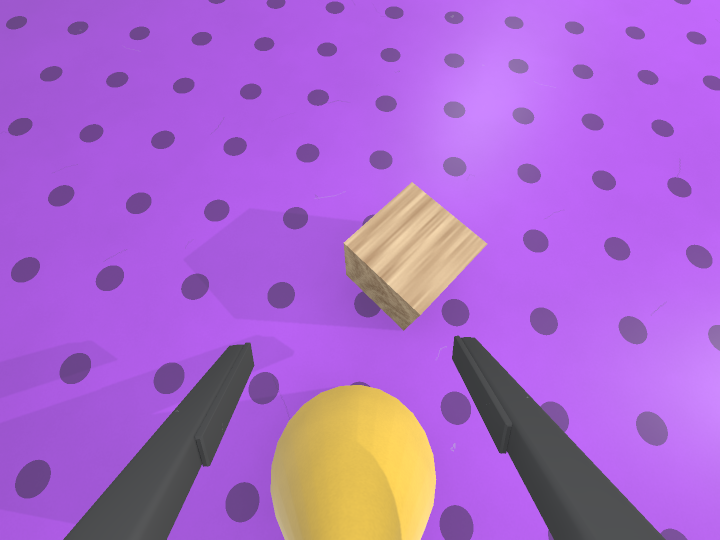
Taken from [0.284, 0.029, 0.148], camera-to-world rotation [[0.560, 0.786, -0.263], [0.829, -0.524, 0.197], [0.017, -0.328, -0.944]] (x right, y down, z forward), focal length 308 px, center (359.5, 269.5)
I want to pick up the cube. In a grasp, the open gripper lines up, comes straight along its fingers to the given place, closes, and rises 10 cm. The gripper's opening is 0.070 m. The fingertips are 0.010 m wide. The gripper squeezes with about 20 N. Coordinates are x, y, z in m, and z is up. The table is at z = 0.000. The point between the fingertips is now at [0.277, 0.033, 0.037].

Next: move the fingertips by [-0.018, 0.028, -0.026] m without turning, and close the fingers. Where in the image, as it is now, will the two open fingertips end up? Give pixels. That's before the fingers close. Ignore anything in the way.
[306, 288] and [457, 284]

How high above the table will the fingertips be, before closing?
0.011 m

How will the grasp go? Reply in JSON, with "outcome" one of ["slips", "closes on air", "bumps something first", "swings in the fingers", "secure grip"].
{"outcome": "slips"}

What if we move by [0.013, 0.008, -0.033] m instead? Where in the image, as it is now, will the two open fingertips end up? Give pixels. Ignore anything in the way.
[306, 372] and [462, 367]

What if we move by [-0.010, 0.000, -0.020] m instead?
[257, 337] and [423, 332]

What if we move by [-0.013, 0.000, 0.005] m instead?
[231, 320] and [434, 313]

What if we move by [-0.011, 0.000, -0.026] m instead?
[259, 336] and [418, 331]
